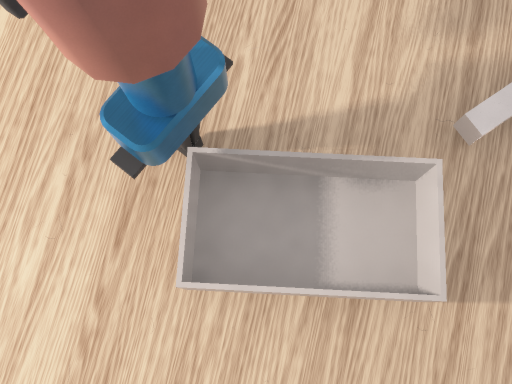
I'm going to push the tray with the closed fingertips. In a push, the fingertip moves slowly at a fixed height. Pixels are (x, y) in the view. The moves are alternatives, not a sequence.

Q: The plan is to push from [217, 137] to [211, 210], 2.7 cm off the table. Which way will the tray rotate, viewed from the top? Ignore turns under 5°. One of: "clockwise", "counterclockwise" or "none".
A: counterclockwise

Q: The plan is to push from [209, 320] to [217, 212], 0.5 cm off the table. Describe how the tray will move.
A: It slides, and turns clockwise by about 30° (seen from above).

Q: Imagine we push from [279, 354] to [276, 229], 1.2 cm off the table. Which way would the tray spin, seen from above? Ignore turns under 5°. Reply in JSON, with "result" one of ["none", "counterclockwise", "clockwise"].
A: {"result": "clockwise"}

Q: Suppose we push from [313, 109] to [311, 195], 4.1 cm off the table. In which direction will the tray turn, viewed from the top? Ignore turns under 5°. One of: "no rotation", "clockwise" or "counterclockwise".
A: no rotation

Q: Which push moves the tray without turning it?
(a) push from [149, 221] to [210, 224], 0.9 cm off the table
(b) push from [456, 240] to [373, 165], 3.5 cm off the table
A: (a)

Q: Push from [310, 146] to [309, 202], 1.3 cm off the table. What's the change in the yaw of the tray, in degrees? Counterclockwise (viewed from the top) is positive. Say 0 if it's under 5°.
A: 0

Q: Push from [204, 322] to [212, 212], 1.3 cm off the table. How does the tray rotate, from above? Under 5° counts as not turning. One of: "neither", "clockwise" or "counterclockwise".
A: clockwise

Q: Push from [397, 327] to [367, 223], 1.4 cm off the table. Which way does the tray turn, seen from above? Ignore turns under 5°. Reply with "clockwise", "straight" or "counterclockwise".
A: counterclockwise

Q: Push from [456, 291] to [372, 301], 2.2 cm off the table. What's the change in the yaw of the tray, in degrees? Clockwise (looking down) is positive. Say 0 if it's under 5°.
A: 18
